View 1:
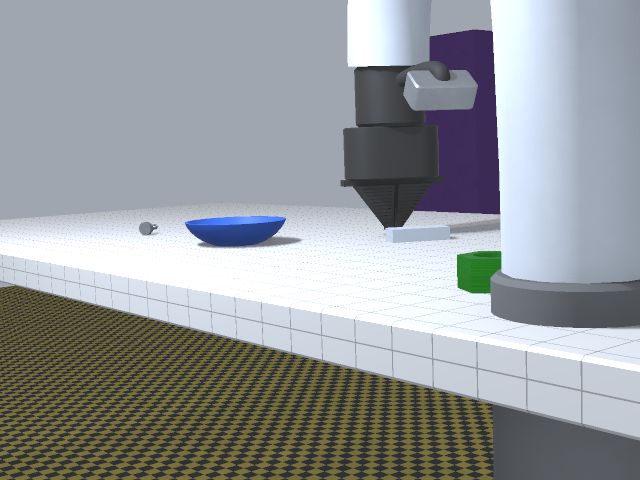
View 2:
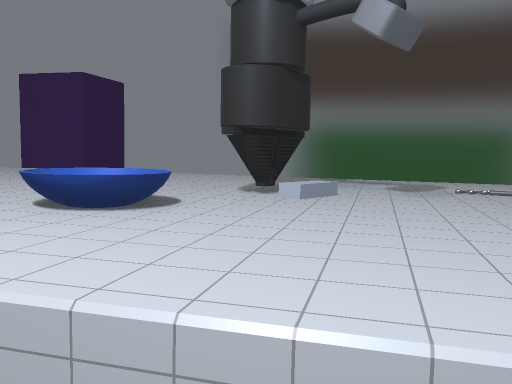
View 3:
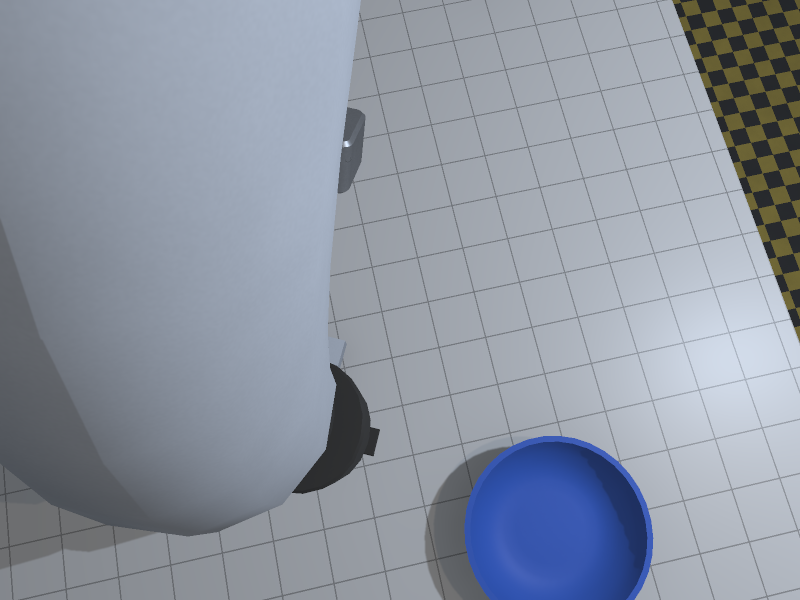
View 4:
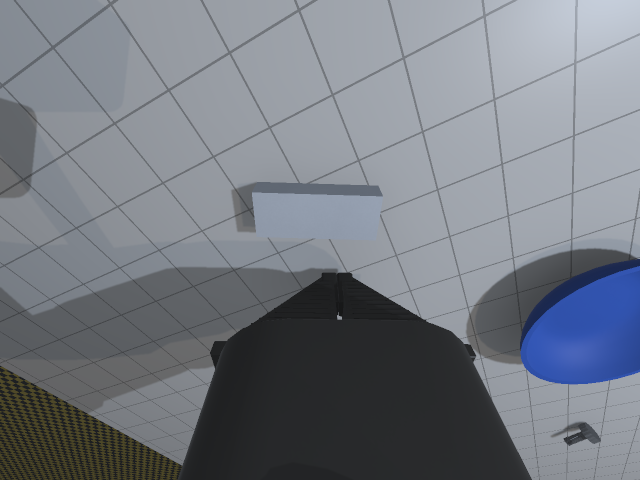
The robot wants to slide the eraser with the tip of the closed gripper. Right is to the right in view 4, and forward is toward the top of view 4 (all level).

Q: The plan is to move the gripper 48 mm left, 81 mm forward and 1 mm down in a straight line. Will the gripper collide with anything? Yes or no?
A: Yes
